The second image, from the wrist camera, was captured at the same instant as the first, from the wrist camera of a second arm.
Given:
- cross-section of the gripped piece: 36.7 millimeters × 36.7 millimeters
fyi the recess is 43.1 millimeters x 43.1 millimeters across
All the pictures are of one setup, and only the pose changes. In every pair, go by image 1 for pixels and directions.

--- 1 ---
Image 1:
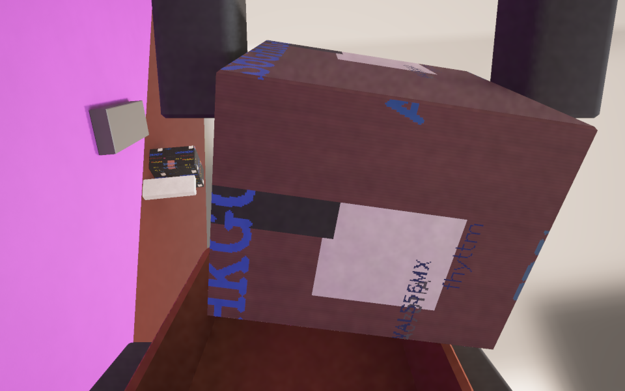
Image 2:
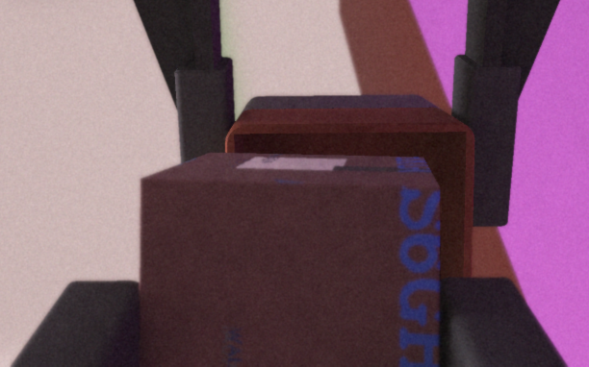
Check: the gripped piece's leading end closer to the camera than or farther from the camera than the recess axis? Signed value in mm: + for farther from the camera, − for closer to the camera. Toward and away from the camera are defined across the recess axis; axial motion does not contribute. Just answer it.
-1
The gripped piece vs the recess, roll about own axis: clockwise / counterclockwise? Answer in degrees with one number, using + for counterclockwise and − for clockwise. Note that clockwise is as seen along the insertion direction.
0
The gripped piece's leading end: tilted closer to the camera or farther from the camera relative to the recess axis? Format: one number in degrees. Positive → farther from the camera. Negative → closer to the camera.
7
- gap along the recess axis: 10 mm

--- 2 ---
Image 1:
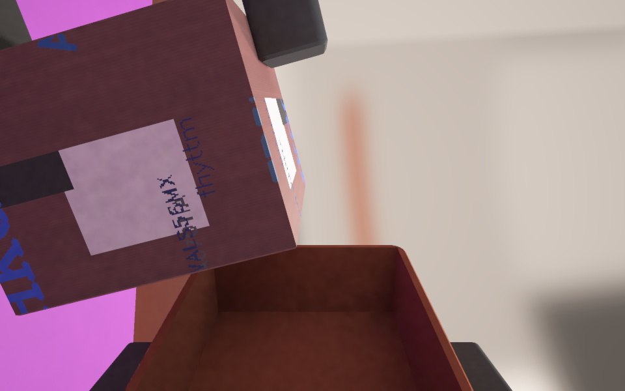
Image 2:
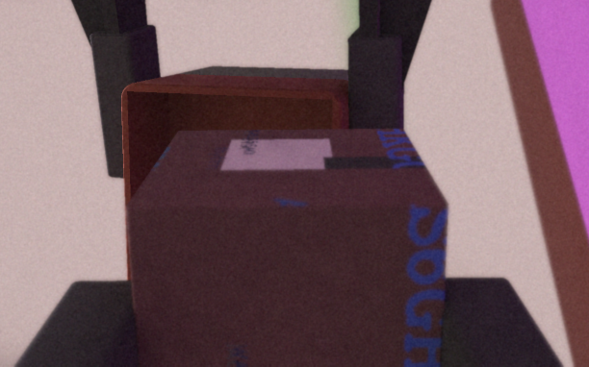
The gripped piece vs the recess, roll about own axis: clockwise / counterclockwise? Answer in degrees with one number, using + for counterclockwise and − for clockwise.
0
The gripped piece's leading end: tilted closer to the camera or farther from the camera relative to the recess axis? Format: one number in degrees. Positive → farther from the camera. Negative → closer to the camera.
-8
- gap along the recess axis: 13 mm
